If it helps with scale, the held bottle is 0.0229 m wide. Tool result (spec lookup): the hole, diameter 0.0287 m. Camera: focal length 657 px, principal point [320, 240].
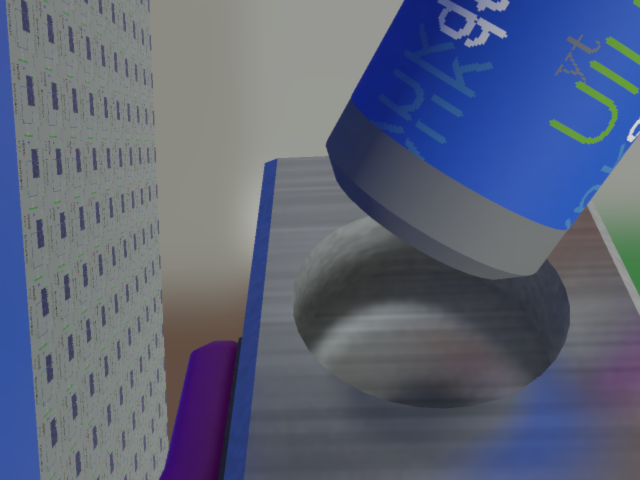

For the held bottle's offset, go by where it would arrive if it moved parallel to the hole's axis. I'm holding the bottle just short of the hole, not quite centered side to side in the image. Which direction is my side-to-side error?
Leftward.
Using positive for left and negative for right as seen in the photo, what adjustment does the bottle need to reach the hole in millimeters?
-1 mm
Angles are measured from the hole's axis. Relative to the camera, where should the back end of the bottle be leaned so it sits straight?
Toward the camera
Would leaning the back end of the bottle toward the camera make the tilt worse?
No
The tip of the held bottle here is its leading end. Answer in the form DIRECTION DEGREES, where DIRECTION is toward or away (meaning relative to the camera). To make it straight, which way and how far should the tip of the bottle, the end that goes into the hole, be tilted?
away 24
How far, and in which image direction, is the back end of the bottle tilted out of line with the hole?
28° to the right
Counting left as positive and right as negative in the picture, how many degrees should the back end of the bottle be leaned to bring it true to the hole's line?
28°
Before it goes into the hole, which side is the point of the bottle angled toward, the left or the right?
It's angled toward the left.
